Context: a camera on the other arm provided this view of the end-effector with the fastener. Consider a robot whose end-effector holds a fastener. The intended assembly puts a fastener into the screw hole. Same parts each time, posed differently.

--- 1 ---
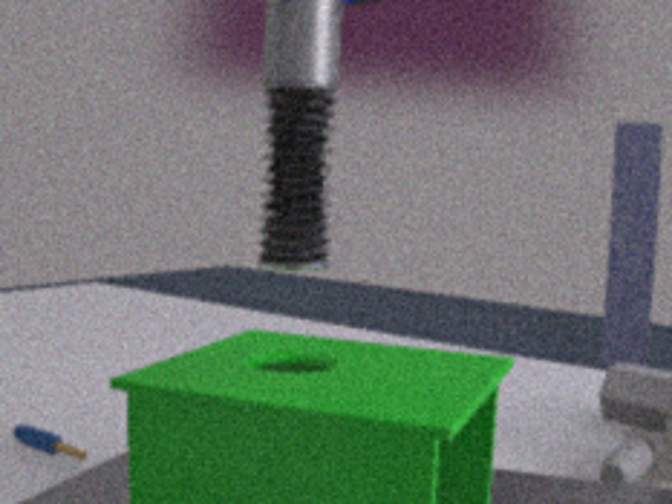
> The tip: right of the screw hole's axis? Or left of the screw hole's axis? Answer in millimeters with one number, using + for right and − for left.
0
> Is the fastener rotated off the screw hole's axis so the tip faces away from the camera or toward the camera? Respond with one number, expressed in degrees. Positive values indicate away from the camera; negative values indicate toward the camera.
0
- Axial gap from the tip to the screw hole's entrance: 25 mm

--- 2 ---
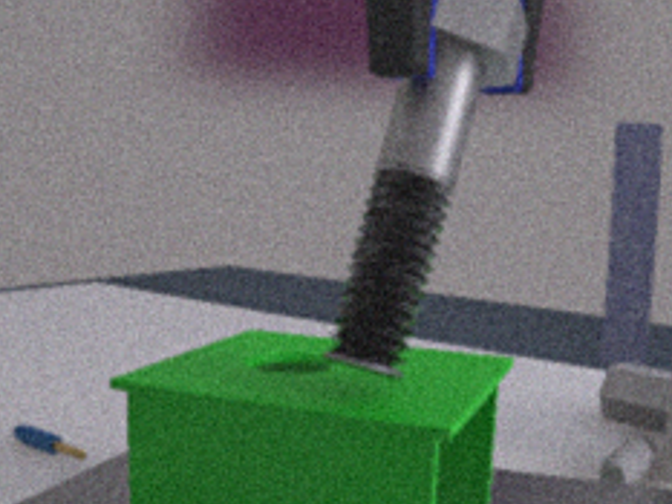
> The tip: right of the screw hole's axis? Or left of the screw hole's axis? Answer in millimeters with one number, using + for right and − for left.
17
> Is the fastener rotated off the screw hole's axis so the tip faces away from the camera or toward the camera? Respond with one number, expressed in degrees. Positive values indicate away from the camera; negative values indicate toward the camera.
-14
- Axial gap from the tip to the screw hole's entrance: 6 mm

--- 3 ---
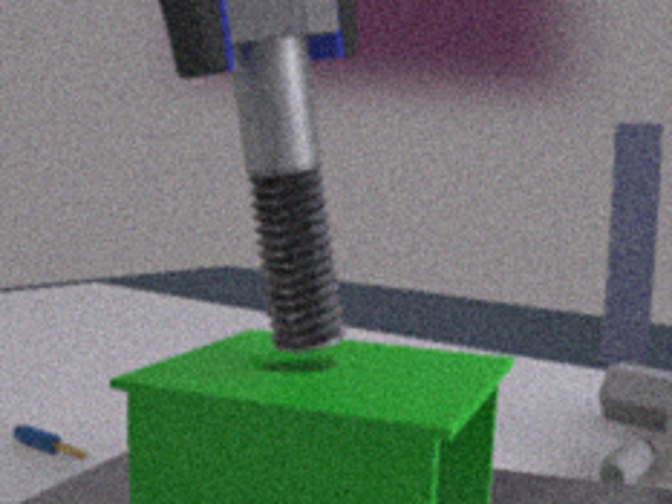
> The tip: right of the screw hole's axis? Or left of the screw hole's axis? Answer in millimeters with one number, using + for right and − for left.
4
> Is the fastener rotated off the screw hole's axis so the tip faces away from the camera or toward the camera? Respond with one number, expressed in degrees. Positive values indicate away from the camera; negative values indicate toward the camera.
7
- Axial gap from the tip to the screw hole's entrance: 6 mm

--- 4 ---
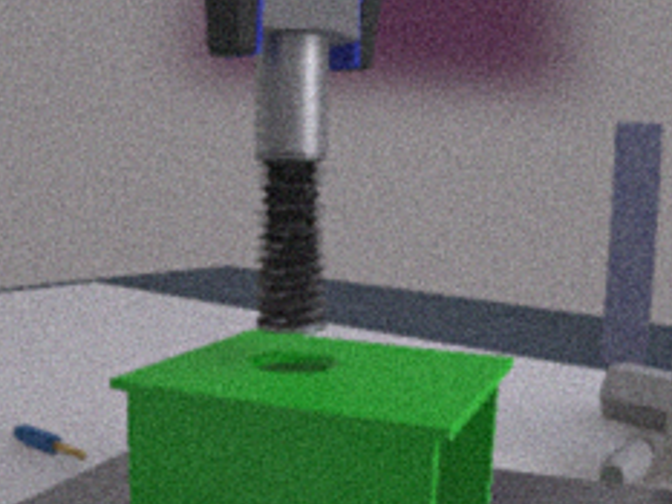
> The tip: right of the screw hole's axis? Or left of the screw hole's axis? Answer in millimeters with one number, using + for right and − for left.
0
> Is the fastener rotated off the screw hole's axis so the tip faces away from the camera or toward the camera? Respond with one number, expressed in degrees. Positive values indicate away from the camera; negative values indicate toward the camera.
-2
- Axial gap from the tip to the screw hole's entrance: 7 mm

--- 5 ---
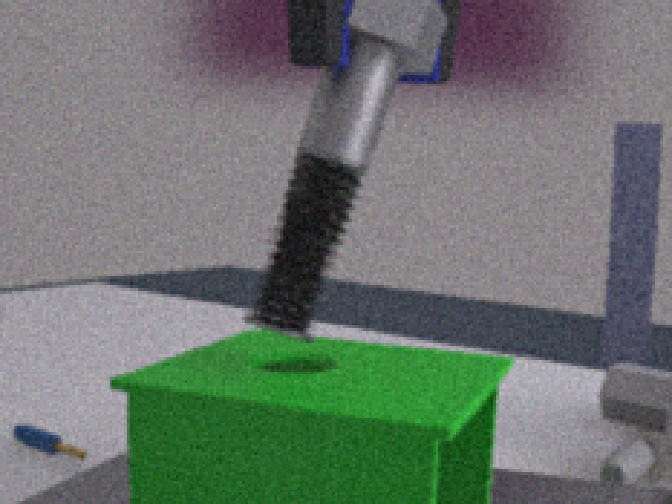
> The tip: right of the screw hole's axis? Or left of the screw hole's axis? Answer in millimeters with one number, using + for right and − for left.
-4
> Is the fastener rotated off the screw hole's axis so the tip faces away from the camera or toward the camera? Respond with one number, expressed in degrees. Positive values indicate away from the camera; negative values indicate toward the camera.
-8
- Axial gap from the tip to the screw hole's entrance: 9 mm

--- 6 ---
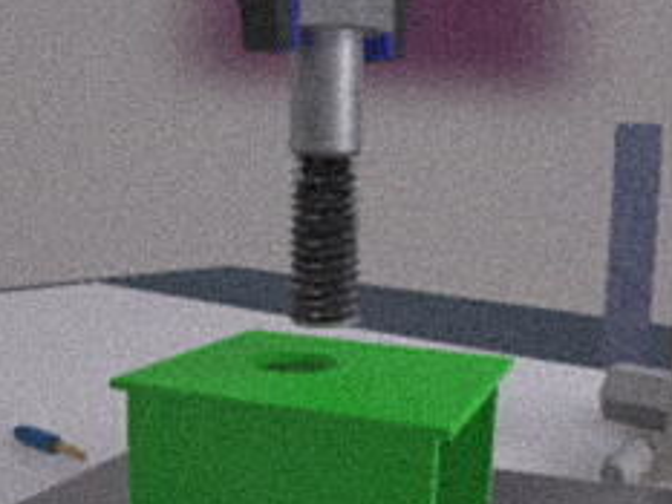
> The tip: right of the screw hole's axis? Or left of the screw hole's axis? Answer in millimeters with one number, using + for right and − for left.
9
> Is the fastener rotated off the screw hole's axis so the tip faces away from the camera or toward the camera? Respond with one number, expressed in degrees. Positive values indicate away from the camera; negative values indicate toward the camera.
2
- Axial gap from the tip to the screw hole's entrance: 9 mm

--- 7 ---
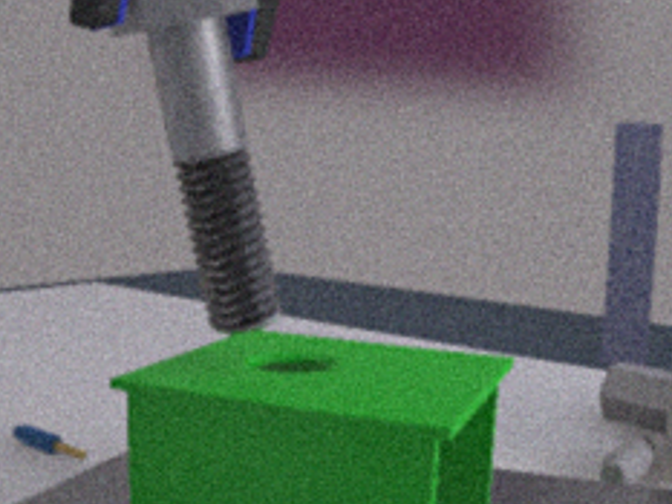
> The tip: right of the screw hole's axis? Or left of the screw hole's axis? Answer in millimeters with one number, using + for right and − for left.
-12
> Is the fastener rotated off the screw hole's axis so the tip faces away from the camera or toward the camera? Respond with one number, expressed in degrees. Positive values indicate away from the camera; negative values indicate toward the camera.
12
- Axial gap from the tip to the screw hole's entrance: 11 mm
